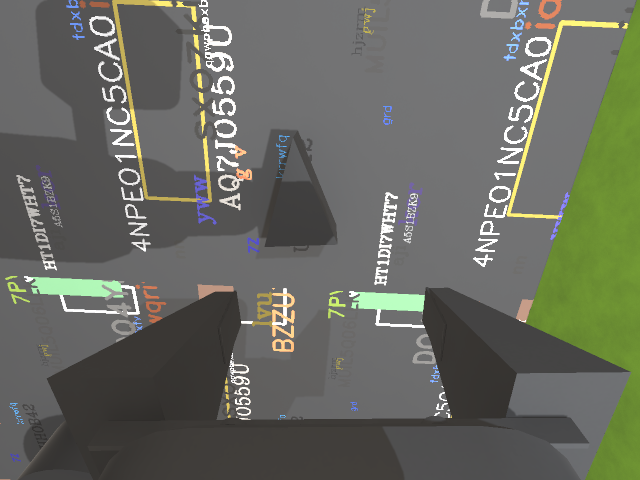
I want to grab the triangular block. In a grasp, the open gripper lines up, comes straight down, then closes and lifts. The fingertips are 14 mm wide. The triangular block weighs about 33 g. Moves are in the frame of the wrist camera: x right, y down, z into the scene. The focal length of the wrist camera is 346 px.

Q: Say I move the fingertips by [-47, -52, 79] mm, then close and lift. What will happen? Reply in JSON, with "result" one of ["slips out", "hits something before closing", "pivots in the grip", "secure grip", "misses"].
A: {"result": "hits something before closing"}

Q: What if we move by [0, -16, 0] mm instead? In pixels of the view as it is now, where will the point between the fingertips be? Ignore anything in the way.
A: [330, 259]

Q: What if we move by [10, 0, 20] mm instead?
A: [355, 296]

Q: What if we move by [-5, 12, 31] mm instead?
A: [317, 319]

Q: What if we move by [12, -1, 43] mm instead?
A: [353, 285]
